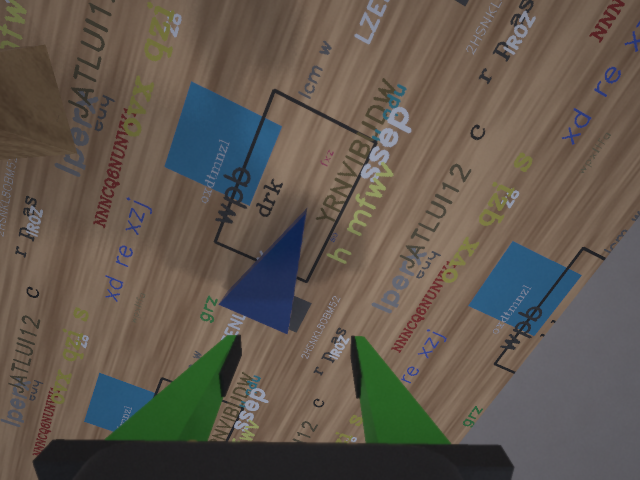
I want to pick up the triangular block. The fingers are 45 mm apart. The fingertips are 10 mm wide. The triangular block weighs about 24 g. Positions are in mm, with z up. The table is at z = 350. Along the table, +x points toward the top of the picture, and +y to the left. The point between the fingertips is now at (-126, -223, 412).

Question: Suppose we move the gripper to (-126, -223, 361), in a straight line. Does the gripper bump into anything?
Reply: Yes.

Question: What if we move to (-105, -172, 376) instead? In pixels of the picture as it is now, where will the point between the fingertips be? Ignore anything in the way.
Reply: (201, 265)

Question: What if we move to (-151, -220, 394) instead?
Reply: (293, 366)
